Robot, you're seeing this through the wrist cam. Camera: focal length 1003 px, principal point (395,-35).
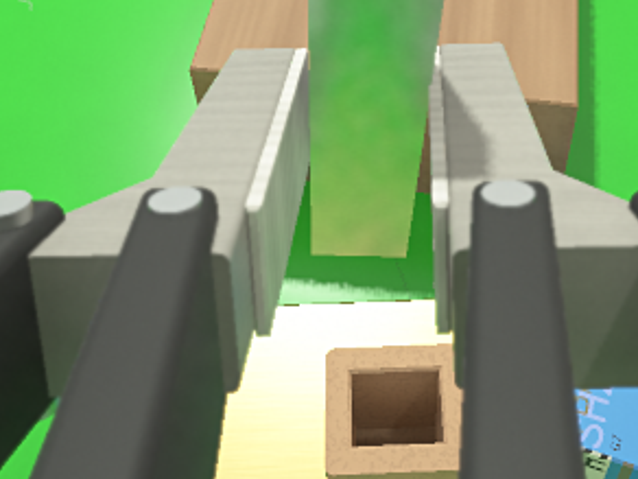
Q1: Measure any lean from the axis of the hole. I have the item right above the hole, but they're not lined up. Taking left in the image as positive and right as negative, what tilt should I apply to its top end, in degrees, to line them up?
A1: 3.4°
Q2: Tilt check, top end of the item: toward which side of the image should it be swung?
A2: Left
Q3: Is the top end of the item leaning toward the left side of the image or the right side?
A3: Right side
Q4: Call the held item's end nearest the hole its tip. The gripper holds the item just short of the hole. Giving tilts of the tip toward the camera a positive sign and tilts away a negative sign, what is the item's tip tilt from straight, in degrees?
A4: -4.1°
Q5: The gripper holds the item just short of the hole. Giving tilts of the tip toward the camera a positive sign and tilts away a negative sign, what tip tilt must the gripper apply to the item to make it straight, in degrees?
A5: +4.1°
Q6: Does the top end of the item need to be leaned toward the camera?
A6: No
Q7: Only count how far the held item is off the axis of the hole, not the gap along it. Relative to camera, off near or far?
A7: Far
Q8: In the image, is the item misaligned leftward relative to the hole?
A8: Yes
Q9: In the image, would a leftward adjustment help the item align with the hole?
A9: No
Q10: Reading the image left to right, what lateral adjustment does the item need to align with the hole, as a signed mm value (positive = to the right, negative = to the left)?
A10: +5 mm
